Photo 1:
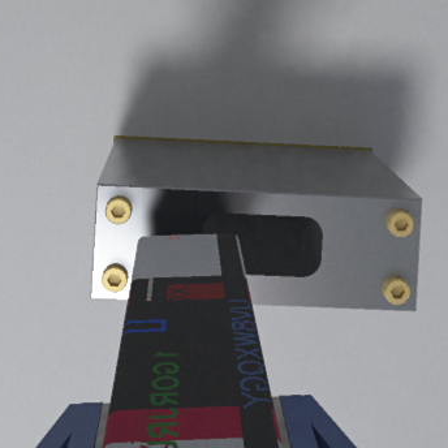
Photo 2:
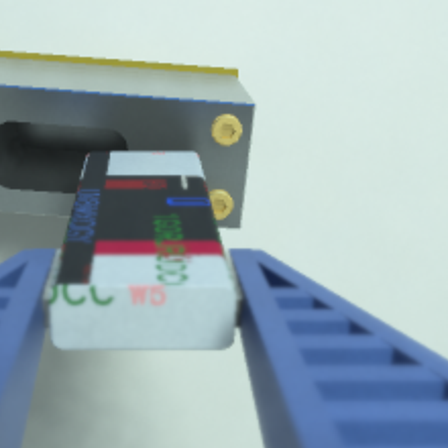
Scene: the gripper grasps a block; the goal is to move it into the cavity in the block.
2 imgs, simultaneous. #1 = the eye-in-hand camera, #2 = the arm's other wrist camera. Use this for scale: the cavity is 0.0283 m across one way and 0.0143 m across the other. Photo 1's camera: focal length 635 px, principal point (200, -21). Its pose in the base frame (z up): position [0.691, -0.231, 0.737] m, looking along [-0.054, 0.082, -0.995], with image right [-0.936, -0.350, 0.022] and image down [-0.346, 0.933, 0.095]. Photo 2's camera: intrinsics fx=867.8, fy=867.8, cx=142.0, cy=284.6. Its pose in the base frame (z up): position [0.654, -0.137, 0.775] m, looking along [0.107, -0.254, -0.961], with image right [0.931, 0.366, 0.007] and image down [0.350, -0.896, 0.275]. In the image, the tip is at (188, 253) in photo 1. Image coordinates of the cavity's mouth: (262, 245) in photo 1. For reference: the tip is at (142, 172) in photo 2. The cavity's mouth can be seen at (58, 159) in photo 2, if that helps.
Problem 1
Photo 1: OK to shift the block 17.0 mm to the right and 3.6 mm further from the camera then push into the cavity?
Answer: No. Twist the block 4° clockwise, as seen from its rear end. Then make that move, and slide it straight in.
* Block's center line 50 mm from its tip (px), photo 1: (191, 404)
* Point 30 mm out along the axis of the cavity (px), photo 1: (282, 312)
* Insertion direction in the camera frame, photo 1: [-0.03, 0.00, 1.00]
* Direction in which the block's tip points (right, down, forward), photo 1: [-0.03, 0.00, 1.00]
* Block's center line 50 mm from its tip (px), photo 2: (142, 254)
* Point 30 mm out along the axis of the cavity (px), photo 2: (43, 198)
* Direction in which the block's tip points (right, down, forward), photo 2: [0.00, -0.36, 0.93]
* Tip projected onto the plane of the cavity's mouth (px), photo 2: (142, 165)
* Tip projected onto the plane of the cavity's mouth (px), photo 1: (188, 242)
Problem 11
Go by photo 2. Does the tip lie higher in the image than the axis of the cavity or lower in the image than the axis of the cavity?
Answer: Lower
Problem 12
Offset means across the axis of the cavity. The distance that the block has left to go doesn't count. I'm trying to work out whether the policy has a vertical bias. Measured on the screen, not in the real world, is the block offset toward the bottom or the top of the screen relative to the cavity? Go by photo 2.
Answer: Bottom
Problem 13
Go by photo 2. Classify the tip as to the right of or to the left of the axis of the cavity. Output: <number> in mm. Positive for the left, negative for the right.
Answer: -17.4
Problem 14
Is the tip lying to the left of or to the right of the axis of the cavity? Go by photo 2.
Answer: Right
